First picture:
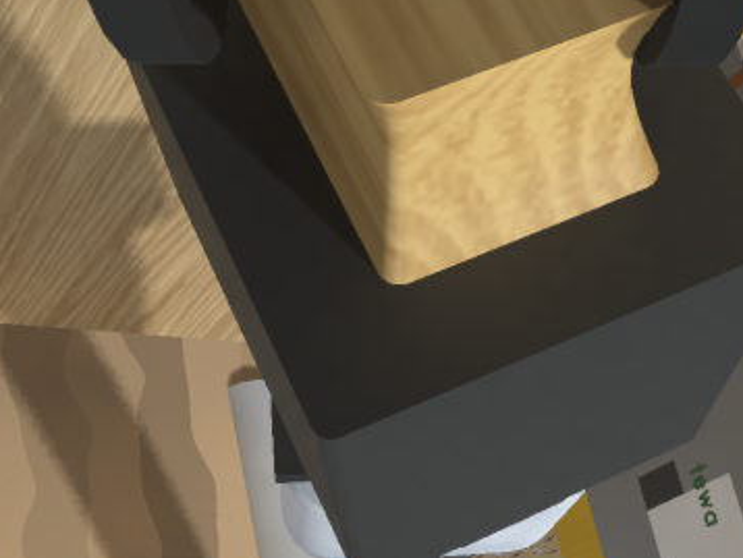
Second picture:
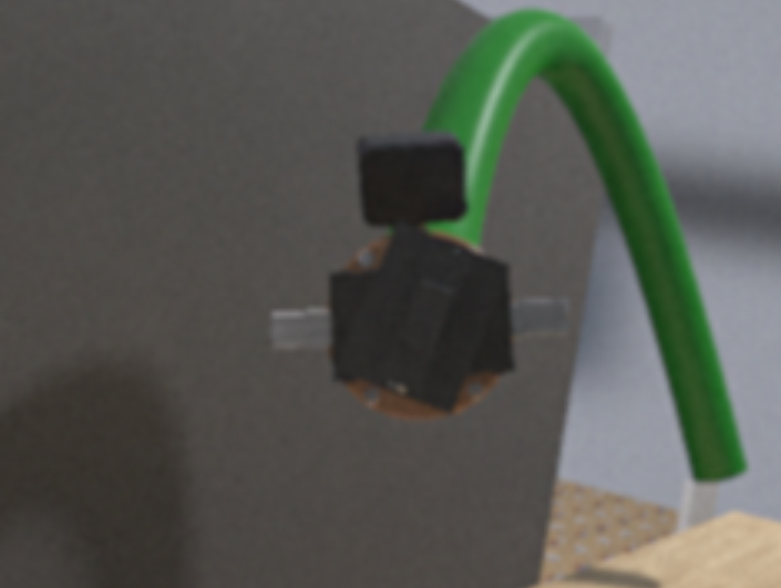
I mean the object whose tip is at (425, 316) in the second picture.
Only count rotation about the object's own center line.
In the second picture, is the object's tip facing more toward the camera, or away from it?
toward
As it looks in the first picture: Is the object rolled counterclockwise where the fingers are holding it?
yes
